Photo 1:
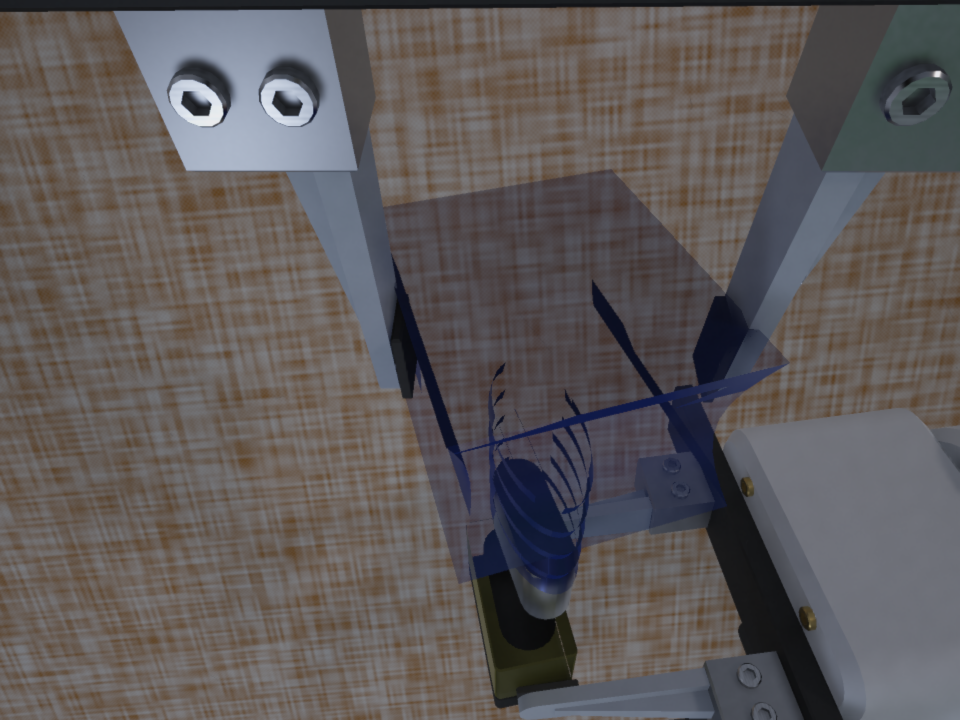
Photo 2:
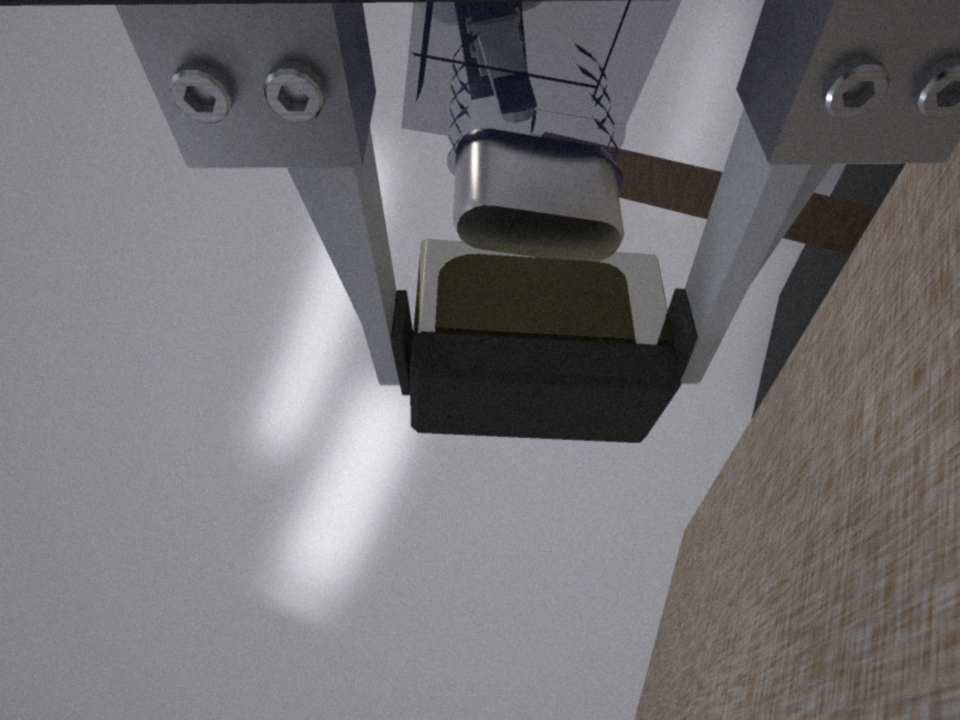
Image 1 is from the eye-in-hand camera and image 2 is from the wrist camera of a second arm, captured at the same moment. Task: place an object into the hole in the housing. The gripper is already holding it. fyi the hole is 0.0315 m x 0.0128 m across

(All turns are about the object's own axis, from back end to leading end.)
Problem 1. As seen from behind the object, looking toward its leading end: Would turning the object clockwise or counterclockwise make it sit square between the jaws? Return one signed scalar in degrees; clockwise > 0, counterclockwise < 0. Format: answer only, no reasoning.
18.6
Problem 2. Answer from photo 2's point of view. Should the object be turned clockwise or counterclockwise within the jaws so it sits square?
counterclockwise
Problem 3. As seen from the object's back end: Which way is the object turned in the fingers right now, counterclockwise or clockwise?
counterclockwise
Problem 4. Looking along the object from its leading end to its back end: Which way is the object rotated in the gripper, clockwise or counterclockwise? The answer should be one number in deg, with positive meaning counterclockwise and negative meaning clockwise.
-18.6
